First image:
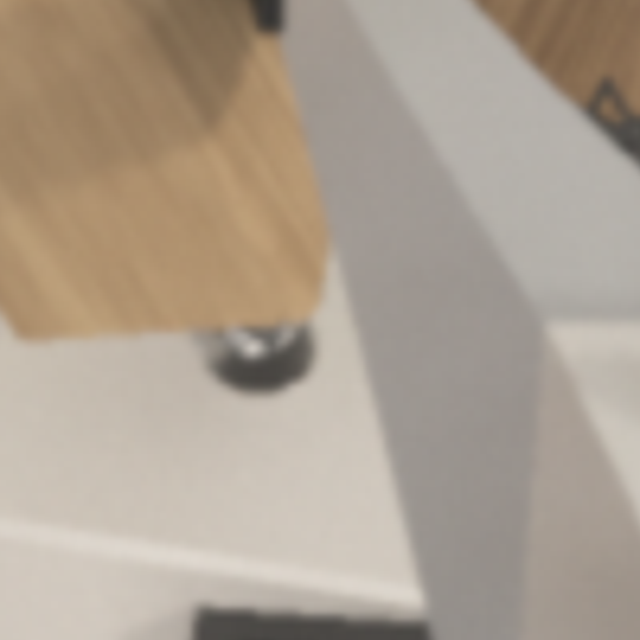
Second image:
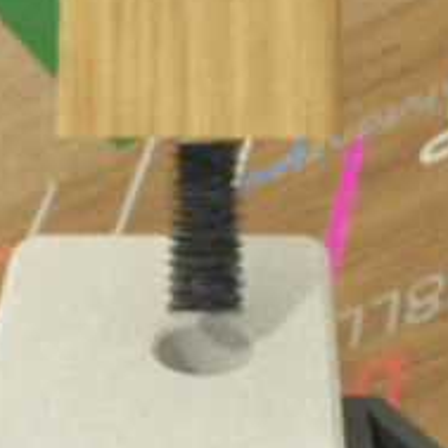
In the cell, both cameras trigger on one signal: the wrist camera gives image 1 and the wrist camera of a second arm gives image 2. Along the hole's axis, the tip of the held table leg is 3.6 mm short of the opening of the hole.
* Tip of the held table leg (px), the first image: [261, 317]
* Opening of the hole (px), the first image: [256, 341]
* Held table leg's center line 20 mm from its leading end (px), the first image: [171, 172]
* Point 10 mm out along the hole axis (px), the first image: [267, 274]
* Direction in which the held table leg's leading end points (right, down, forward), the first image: [0.40, 0.66, 0.64]
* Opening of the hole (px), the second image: [205, 345]
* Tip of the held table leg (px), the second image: [205, 313]
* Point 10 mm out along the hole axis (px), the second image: [204, 254]
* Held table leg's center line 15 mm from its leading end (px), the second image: [206, 156]
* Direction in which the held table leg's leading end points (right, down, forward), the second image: [0.00, 1.00, -0.02]
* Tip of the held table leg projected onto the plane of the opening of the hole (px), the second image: [205, 345]
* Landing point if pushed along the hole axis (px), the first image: [257, 341]

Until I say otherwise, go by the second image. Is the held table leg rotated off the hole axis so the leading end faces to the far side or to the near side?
Near side

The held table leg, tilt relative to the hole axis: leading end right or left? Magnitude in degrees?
1 degree left

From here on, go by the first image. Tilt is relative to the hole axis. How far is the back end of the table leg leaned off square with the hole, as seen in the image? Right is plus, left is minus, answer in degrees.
-26°
